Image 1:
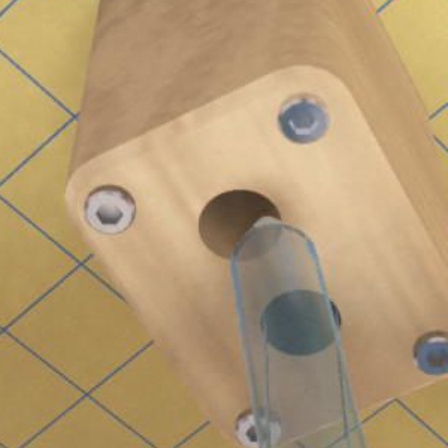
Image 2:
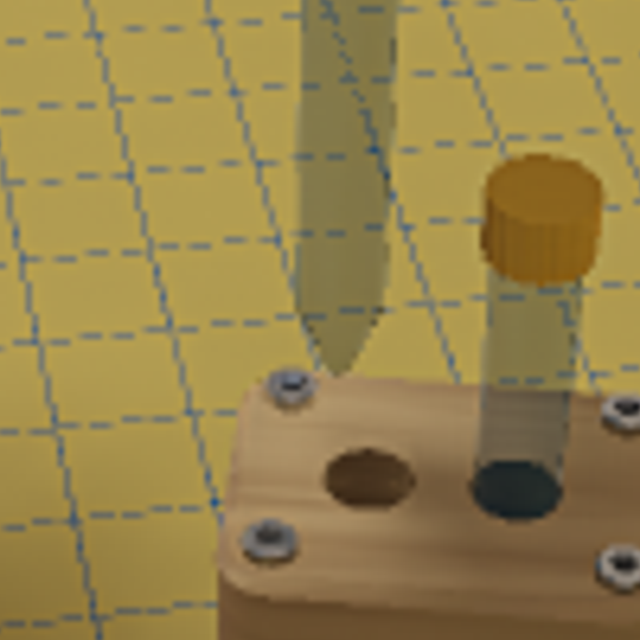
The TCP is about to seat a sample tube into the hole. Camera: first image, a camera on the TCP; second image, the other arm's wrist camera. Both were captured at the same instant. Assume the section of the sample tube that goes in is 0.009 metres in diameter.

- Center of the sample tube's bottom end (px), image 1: [266, 225]
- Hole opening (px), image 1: [240, 225]
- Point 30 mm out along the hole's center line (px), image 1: [241, 385]
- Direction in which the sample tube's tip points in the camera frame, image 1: [-0.12, -0.52, 0.85]
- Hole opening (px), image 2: [368, 479]
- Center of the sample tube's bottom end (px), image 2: [337, 370]
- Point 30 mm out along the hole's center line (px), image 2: [379, 238]
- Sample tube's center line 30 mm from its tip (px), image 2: [346, 101]
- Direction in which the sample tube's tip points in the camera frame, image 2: [-0.04, 0.73, 0.69]
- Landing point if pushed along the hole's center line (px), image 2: [334, 443]
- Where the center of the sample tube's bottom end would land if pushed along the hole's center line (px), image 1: [265, 180]
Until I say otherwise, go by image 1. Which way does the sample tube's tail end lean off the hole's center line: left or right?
Right
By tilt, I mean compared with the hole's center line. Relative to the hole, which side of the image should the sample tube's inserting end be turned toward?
Right
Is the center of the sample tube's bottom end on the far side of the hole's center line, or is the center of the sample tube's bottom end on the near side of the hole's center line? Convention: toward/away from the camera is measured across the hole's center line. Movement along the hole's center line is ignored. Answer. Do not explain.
Near side
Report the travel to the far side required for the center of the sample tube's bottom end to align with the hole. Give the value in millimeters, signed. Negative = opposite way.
5.8
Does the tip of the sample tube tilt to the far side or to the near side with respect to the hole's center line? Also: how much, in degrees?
Far side, 2.7 degrees
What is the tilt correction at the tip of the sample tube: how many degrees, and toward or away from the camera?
2.7° toward the camera
